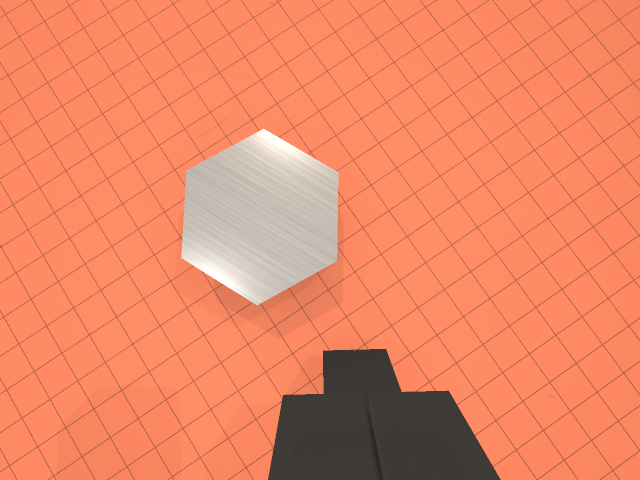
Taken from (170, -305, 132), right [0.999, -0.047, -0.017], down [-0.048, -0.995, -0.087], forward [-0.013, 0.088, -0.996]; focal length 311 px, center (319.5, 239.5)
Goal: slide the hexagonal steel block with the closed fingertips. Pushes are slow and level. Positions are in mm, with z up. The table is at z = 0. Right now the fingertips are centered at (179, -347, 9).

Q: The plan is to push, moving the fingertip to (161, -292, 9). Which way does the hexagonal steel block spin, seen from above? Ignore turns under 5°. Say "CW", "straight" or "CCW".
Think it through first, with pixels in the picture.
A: The push goes from (354, 375) to (300, 234).
In the picture, it goes mostly up.
The center of mass is at (267, 220).
The push's line passes right of the center of mass.
Pushing up, right of the center of mass, turns it counterclockwise.
Answer: CCW
